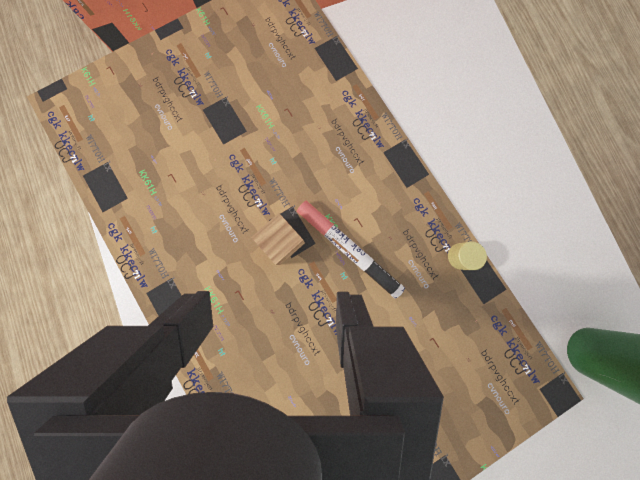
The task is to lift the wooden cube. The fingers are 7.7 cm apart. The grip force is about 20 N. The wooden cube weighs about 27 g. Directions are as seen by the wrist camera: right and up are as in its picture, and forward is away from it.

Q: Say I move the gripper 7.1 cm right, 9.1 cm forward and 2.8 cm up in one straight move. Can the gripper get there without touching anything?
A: Yes.

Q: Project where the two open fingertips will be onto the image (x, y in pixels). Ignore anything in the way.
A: (323, 254) and (401, 255)

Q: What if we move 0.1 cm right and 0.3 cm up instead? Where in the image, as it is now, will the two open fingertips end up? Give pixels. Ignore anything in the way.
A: (213, 305) and (337, 305)

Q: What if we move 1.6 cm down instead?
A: (212, 334) and (336, 334)

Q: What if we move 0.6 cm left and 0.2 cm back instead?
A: (201, 310) and (327, 310)

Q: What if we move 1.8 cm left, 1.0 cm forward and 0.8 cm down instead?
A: (191, 317) and (308, 318)
